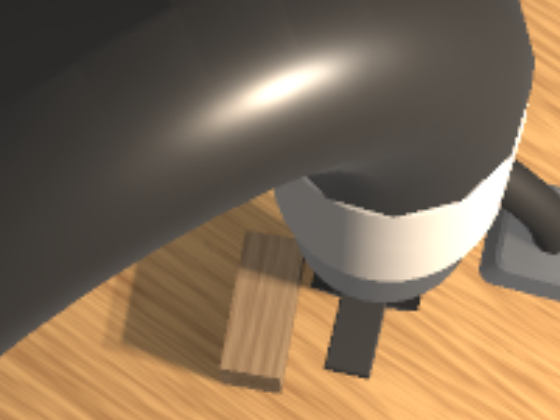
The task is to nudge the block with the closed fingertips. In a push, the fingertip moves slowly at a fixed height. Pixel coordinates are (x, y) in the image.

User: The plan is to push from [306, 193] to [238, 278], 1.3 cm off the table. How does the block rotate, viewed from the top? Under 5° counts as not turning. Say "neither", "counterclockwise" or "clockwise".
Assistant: counterclockwise
